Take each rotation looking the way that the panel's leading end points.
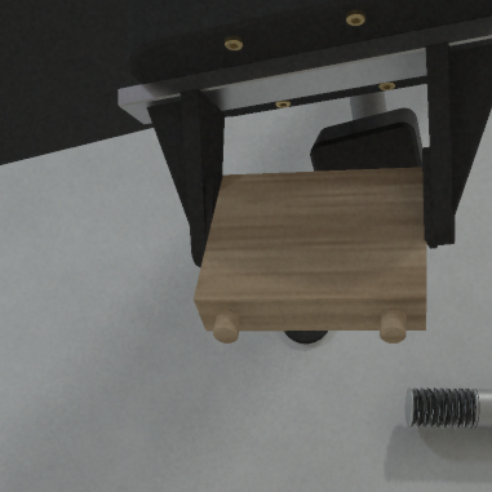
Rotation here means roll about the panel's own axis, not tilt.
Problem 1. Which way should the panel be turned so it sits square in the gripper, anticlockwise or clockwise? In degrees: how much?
Clockwise, 9°

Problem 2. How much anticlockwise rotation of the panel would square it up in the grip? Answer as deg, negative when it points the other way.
-9
